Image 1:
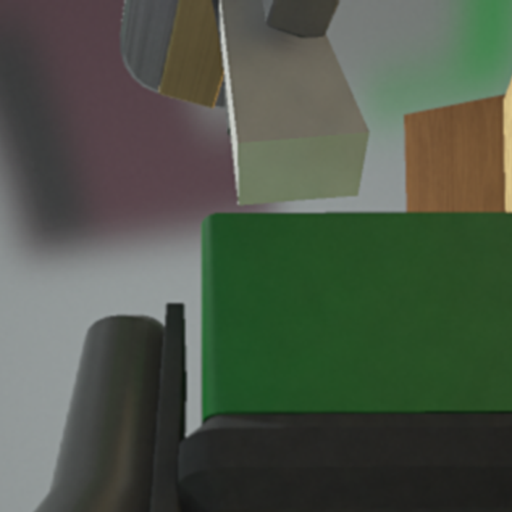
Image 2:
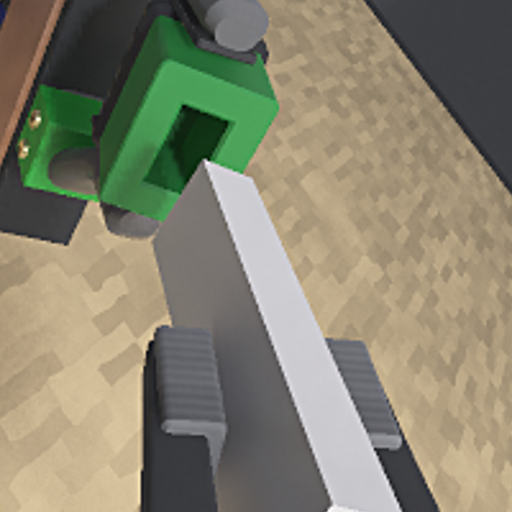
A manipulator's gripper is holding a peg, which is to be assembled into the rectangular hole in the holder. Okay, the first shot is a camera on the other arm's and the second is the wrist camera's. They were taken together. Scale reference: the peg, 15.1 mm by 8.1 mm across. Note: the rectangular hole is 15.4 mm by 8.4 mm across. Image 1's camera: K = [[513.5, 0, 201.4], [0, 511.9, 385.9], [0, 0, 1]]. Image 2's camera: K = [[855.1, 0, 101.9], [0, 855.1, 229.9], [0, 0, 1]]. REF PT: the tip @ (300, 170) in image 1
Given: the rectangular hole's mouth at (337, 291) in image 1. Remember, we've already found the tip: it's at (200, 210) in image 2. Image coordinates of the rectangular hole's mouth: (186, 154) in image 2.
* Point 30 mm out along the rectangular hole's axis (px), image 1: (304, 119)
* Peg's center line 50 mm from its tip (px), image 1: (263, 22)
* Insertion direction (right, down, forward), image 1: [0.00, 0.85, -0.52]
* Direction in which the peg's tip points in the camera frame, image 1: [0.02, 0.79, -0.61]
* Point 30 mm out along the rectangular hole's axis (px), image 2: (202, 264)
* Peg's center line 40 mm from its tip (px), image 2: (273, 424)
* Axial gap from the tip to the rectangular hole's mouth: 0.0192 m
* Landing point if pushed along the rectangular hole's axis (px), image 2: (190, 145)
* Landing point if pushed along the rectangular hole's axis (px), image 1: (320, 291)
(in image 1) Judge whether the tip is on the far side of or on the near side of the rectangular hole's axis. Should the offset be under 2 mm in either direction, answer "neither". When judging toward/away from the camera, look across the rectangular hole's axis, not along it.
neither
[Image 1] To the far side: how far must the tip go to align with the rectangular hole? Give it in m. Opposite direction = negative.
+0.0006
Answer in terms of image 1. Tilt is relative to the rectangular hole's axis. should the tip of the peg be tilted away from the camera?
yes
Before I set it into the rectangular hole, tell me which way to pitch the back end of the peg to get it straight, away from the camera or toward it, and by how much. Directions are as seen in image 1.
Toward the camera by 6°
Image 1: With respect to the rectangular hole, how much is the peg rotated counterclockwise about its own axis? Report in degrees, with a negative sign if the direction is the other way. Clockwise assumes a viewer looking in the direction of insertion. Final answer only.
-4
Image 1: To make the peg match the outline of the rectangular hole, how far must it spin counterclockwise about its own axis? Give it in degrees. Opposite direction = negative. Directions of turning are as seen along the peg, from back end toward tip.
+4
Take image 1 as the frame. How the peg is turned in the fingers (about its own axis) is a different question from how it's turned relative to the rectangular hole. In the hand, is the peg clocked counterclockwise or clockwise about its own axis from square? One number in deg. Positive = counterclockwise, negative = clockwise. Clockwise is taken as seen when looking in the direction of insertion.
-21
